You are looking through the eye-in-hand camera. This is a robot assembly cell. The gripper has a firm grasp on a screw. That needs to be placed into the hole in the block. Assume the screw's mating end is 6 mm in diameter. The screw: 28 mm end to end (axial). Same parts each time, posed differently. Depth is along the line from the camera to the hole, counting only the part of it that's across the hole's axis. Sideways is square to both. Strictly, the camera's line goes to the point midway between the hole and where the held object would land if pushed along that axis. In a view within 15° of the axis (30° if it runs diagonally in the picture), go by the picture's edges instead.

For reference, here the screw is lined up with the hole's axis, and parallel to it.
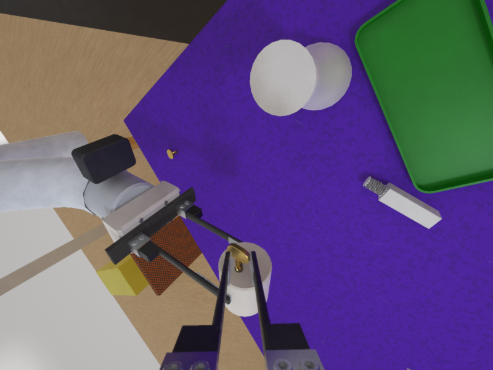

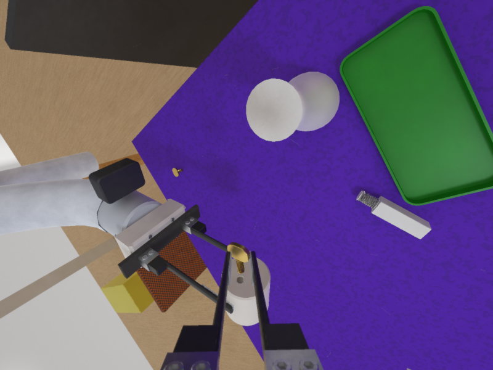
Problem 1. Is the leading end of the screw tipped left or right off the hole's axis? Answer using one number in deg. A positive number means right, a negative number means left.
+3
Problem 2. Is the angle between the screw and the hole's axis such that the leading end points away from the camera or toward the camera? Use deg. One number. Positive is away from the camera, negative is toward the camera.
-8
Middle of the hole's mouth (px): (240, 279)
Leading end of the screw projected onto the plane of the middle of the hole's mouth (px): (242, 287)

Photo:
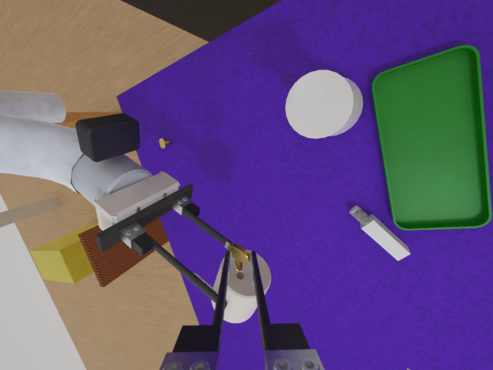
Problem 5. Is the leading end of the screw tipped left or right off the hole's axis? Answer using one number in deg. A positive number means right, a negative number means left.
+13
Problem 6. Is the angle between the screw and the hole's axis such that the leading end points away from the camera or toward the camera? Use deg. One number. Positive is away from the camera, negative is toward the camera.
+6
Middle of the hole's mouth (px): (240, 275)
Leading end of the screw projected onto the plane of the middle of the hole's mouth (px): (237, 272)

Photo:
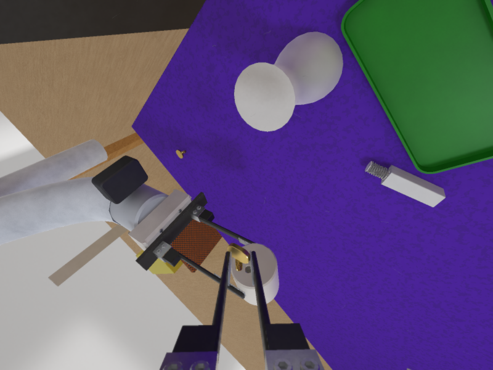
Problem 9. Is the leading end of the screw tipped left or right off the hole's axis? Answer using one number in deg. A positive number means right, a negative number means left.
-10
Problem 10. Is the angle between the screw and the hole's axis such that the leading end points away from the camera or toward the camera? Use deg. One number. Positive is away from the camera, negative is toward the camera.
-4
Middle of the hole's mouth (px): (248, 269)
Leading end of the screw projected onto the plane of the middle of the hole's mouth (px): (243, 281)

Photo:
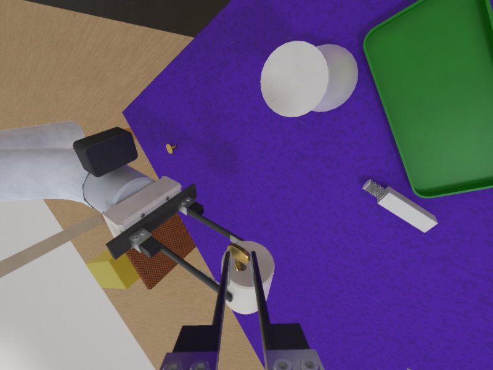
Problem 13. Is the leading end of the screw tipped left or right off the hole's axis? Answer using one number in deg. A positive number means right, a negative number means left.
+3
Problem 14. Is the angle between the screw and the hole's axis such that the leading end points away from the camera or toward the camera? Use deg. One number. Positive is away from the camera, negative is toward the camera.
-1
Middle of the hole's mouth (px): (242, 266)
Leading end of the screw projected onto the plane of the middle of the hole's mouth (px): (239, 268)

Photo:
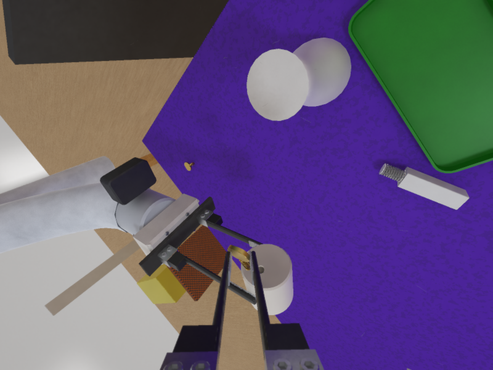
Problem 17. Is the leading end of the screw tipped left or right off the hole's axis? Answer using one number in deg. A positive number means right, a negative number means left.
+13
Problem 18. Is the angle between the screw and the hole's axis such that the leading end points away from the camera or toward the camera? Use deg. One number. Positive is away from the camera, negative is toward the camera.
-2
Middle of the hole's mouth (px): (260, 269)
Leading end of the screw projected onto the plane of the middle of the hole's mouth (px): (250, 275)

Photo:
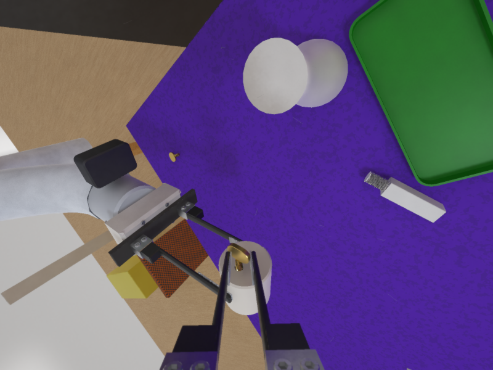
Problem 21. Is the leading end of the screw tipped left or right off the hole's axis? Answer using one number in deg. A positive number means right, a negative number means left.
-2
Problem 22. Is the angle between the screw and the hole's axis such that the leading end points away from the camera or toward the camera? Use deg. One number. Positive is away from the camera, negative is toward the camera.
0
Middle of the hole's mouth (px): (239, 266)
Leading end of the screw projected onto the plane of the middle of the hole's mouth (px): (239, 268)

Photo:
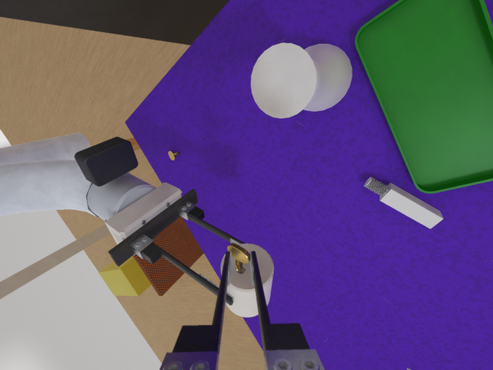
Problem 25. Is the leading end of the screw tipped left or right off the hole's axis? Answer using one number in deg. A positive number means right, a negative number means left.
-1
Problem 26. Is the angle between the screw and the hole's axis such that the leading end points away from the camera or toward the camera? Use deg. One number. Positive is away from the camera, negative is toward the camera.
0
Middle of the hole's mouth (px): (241, 269)
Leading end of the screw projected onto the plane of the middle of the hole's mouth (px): (239, 269)
